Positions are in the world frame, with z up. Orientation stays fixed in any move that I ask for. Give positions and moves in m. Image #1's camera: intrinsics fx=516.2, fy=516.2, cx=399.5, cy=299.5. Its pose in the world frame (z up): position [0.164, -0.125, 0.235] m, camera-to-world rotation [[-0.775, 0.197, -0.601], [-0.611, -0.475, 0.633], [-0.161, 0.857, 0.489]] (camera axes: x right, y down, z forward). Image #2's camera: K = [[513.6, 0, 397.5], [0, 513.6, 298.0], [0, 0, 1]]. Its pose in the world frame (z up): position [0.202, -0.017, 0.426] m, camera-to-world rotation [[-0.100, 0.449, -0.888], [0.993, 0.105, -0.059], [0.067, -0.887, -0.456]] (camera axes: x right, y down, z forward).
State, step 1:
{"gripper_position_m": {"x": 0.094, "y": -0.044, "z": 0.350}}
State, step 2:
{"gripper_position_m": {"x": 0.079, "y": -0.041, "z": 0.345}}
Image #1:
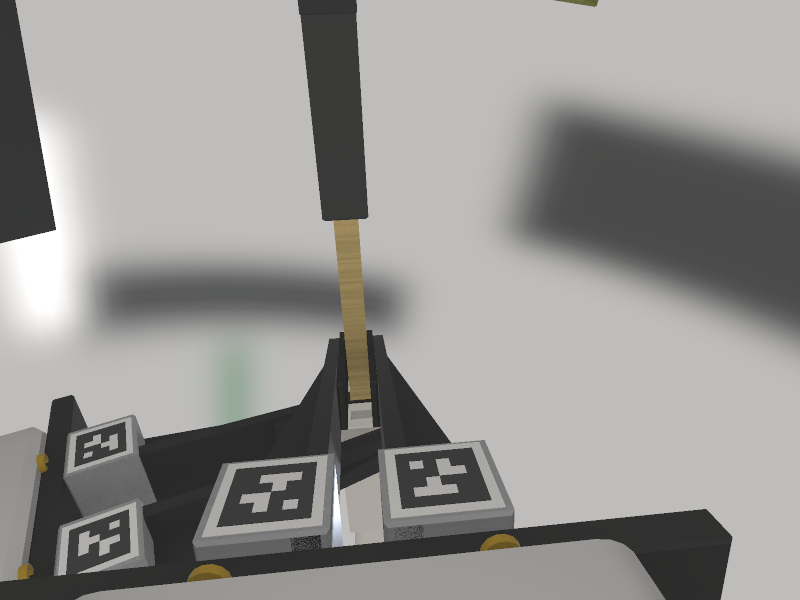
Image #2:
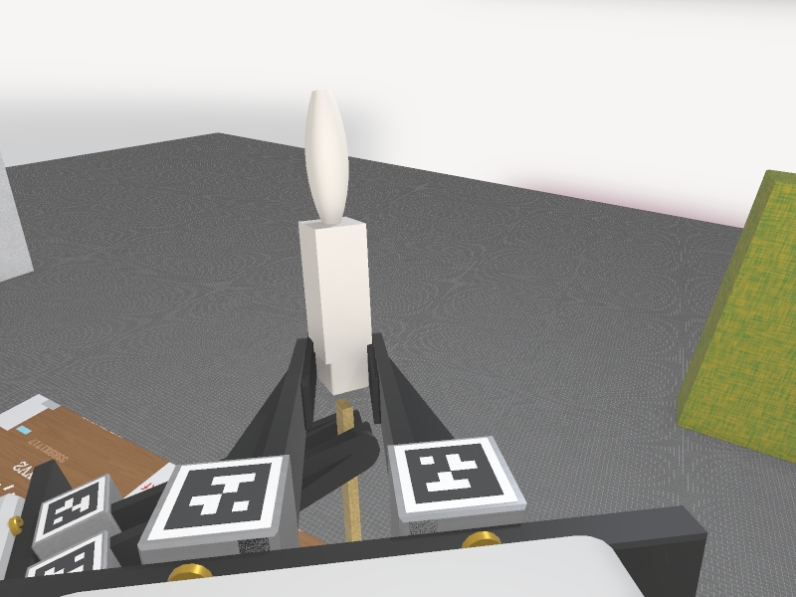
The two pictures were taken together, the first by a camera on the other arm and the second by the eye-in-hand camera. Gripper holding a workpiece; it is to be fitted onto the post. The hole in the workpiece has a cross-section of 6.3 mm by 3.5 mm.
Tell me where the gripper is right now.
{"x": 0.079, "y": -0.041, "z": 0.345}
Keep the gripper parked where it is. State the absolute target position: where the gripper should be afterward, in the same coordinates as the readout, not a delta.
{"x": 0.079, "y": -0.041, "z": 0.345}
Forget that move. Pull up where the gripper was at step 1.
{"x": 0.094, "y": -0.044, "z": 0.350}
